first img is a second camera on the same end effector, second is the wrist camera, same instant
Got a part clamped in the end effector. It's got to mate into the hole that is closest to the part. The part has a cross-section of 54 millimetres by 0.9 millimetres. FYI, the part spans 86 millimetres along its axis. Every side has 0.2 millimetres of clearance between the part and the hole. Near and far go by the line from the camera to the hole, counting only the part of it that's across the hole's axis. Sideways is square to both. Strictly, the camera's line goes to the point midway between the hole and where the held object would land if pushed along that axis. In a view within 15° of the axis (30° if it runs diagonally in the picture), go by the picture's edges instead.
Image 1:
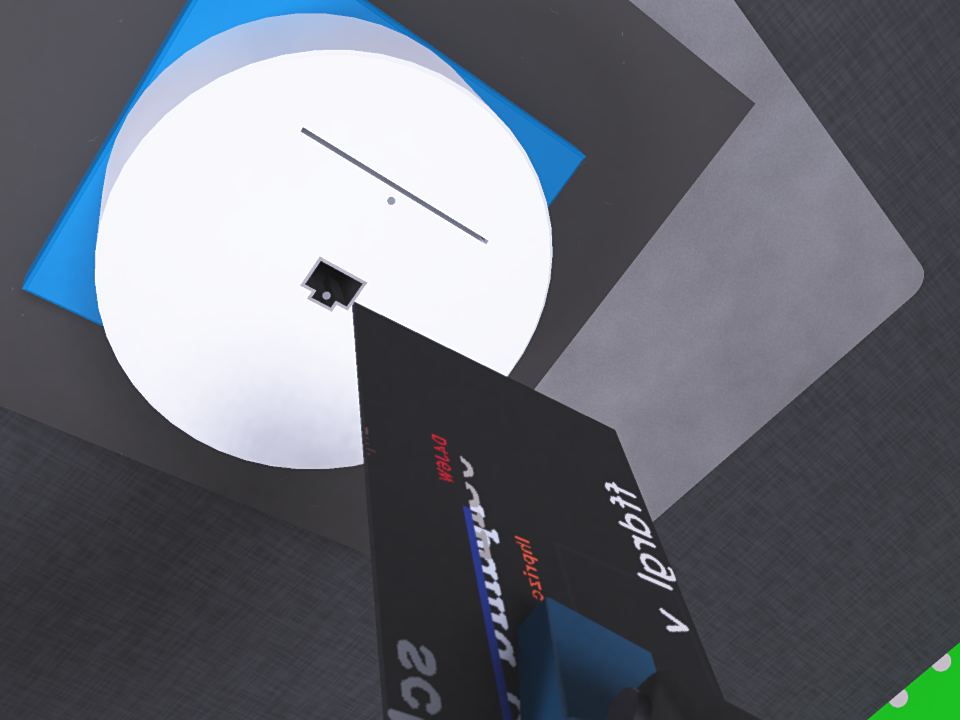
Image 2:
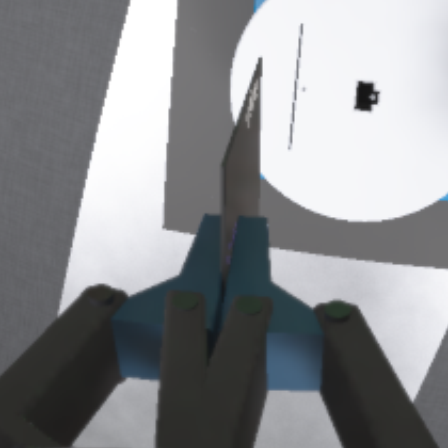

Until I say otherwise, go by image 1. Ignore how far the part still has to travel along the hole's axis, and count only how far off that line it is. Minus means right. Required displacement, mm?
-1.5 mm
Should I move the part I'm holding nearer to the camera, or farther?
I should move it nearer.
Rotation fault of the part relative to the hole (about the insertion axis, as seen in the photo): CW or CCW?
CCW
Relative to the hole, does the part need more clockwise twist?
Yes.
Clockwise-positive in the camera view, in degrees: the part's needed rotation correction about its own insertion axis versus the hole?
3°
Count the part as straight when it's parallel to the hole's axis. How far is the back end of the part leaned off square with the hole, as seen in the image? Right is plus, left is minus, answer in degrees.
-8°
